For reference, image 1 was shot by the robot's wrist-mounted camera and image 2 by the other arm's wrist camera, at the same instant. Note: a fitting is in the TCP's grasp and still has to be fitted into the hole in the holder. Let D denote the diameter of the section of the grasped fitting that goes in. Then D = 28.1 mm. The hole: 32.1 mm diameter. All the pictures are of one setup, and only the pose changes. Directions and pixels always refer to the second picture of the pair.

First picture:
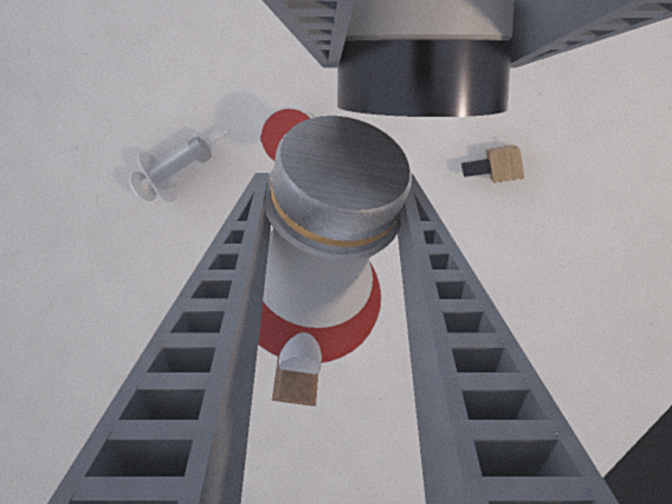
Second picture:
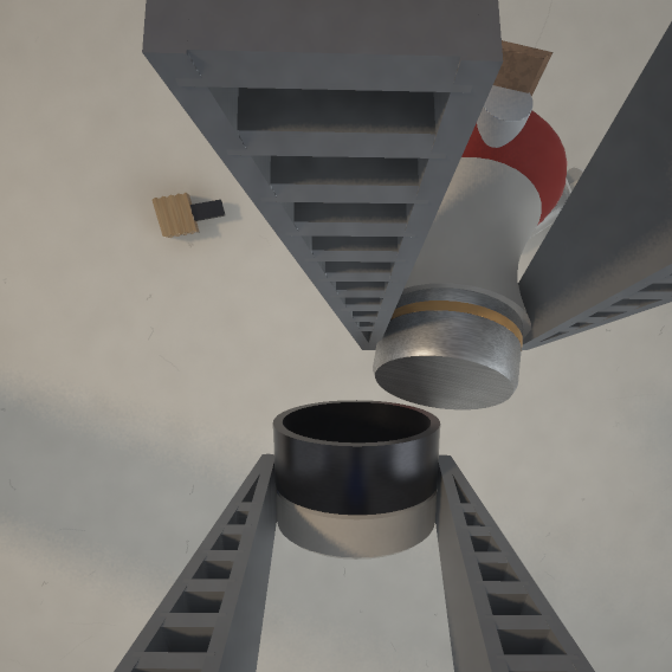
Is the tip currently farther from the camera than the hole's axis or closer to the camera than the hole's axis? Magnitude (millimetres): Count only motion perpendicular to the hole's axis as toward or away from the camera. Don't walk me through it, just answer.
closer, 7.4 mm
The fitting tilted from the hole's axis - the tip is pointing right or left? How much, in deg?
left, 7.1 degrees
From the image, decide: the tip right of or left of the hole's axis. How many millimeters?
right, 17.4 mm
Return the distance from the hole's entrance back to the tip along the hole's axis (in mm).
9.4 mm

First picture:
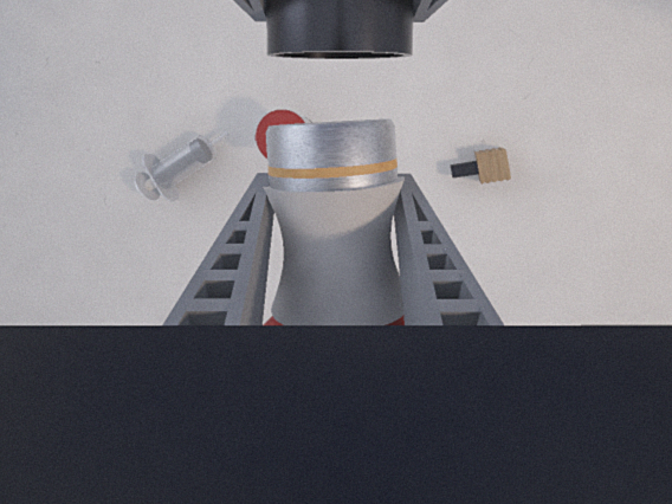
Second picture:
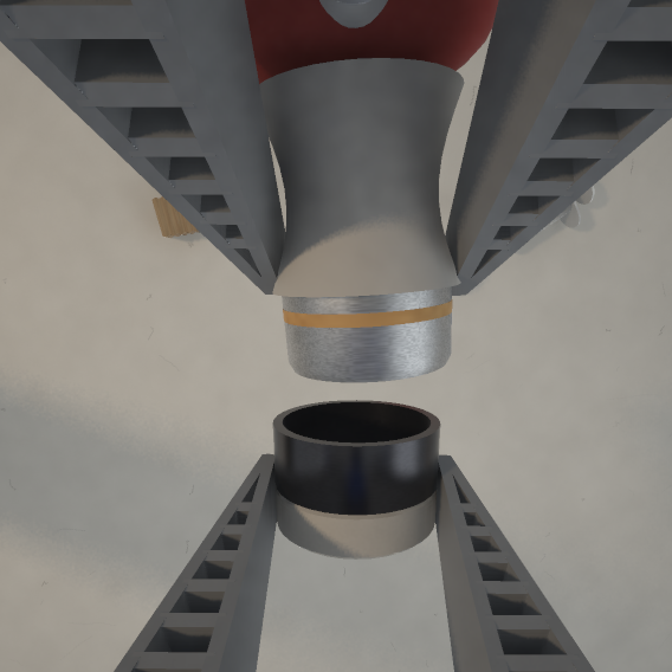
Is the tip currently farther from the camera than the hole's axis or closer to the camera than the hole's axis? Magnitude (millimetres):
closer, 17.4 mm
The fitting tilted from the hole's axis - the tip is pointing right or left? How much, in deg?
right, 3.4 degrees
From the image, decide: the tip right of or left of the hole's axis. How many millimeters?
right, 2.4 mm
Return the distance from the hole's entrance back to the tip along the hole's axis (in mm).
15.3 mm

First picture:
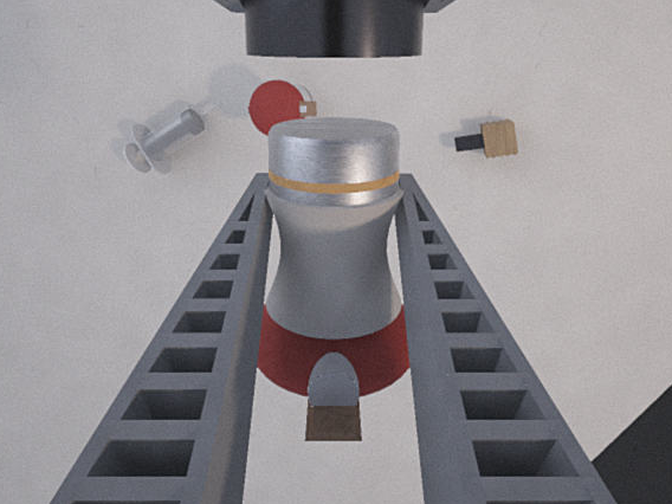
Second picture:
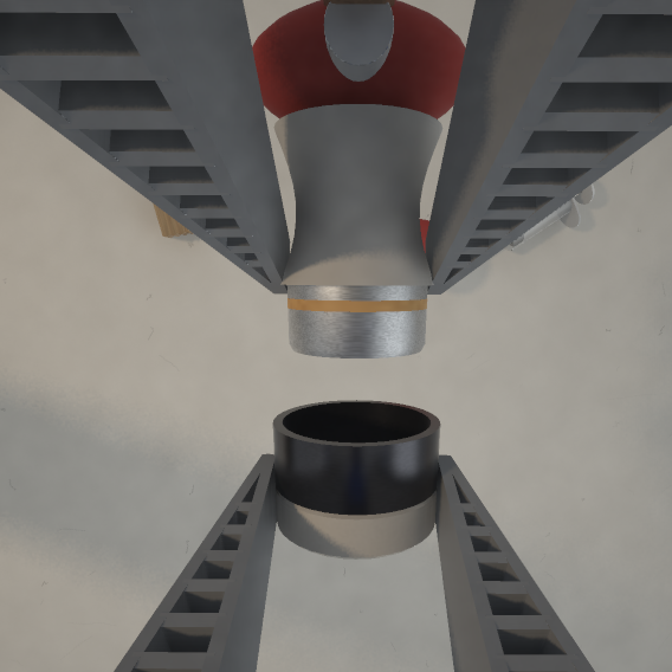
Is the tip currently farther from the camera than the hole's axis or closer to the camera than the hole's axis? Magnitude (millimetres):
0.0 mm
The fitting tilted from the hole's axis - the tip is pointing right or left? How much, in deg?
0.0 degrees
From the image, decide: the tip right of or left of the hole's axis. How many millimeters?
0.0 mm
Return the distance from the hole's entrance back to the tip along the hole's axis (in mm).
15.4 mm
